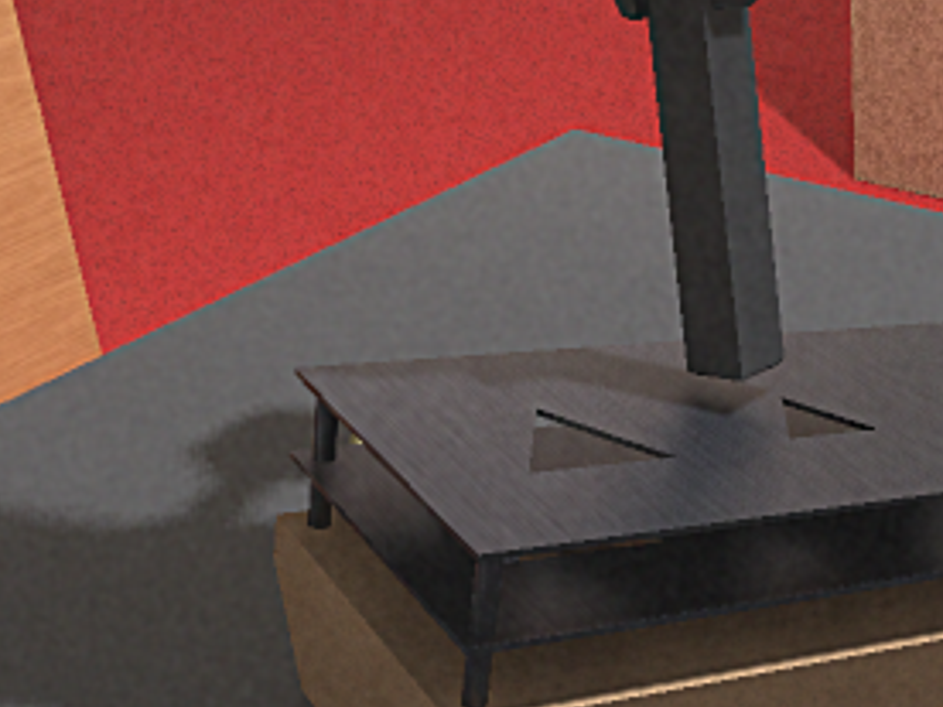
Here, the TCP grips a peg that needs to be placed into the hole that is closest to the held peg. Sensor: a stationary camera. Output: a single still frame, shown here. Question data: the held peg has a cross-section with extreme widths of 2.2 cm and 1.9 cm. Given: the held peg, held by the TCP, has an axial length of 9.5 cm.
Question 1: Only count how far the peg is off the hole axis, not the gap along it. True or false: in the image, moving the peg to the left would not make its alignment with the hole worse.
False
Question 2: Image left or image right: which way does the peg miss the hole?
Image left
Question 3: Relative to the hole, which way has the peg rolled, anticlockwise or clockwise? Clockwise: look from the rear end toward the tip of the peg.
Anticlockwise
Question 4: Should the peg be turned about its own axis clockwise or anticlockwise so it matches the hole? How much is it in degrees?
Clockwise, 31.1 degrees
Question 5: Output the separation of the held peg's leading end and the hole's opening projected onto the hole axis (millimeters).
5.1 mm
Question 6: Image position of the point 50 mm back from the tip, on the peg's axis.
[714, 145]
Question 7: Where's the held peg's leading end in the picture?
[738, 373]
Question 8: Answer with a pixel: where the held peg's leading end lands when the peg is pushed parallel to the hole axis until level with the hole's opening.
[735, 395]
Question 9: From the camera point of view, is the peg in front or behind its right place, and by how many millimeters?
Behind, 7.4 mm
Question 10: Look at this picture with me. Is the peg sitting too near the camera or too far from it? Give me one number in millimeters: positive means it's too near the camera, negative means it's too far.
-7.4 mm
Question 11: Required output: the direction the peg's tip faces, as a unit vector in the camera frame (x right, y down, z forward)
[0.11, 0.97, 0.22]
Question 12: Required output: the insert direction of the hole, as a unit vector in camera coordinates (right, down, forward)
[-0.14, 0.91, 0.39]
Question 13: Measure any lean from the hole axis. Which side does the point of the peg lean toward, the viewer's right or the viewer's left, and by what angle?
The viewer's right, 15.5°
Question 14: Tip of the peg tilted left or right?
Right
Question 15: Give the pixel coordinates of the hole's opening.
[816, 421]
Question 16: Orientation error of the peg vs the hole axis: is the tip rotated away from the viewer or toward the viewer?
Toward
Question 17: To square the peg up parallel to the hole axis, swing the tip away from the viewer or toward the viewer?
Away
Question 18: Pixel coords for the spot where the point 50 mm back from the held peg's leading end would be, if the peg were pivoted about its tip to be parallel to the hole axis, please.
[774, 152]
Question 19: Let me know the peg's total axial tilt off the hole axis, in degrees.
18.2 degrees
